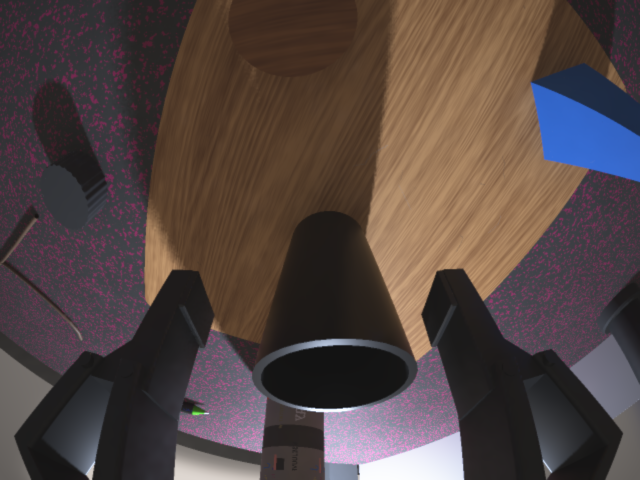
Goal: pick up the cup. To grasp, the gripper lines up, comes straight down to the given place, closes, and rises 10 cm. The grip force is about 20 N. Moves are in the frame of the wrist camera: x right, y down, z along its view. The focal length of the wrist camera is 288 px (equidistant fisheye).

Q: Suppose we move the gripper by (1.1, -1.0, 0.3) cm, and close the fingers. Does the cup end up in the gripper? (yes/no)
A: no

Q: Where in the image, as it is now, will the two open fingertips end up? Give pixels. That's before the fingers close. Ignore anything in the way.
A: (240, 265) and (453, 263)

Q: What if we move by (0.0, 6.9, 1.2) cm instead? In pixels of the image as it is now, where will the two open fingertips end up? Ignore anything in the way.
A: (233, 433) and (403, 432)

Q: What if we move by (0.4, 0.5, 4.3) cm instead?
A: (247, 288) and (403, 287)

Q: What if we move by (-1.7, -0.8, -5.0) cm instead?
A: (62, 290) and (442, 304)

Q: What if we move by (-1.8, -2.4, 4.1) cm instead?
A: (204, 228) and (360, 227)

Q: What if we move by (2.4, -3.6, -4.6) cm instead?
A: (233, 142) and (574, 166)

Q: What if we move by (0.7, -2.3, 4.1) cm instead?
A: (253, 230) and (412, 230)

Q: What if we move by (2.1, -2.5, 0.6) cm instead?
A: (268, 222) and (472, 223)
